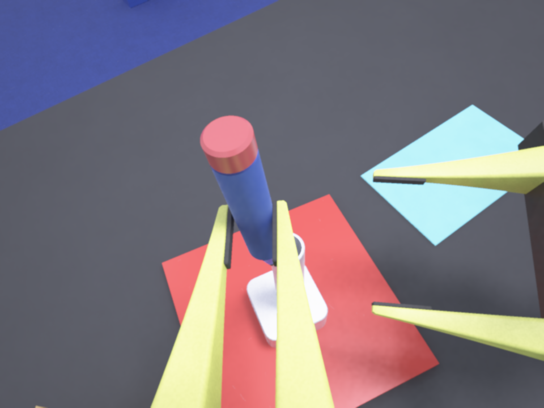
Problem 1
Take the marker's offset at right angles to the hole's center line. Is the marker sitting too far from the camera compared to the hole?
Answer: No
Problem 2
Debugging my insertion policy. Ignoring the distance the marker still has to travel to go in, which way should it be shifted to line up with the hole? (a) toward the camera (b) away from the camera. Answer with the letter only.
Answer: b
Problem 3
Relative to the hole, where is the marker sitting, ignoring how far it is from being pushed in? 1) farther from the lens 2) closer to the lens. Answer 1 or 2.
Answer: 2
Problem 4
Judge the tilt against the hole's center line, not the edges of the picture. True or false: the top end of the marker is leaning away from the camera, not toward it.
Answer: False
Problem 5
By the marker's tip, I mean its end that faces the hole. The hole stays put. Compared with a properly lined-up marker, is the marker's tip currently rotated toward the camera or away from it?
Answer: The tip is rotated 2° away from the camera.
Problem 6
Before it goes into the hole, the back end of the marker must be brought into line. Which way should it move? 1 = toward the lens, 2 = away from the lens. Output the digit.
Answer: 2
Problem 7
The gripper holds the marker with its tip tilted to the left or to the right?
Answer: The tip is tilted to the right.
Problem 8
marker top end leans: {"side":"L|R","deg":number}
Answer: {"side":"L","deg":4}
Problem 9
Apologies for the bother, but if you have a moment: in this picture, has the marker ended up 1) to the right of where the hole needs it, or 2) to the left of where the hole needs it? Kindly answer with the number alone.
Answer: 2
